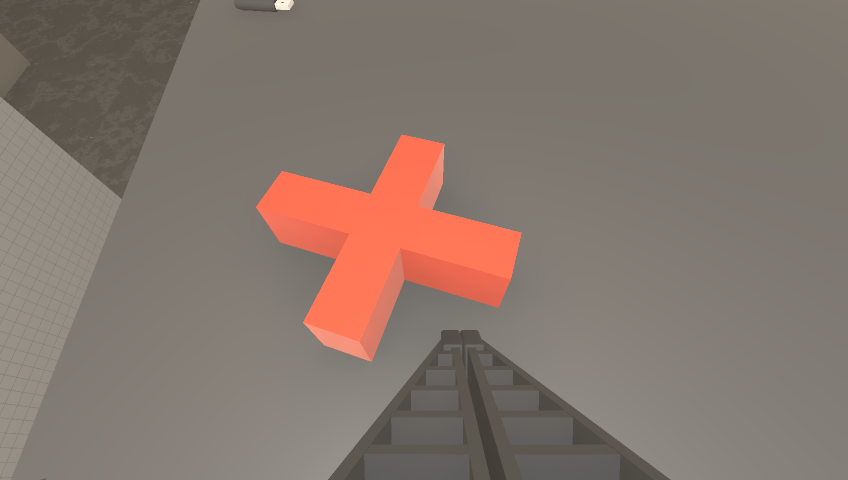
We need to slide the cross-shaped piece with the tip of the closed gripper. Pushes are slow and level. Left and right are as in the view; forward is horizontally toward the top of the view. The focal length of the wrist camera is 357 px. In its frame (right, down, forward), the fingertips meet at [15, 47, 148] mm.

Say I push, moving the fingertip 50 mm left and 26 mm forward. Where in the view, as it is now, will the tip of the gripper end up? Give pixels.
[346, 295]

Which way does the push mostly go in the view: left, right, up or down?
left

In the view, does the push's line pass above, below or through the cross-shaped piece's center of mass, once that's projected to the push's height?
Below it

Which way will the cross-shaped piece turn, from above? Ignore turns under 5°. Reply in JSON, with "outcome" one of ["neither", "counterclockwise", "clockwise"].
{"outcome": "clockwise"}
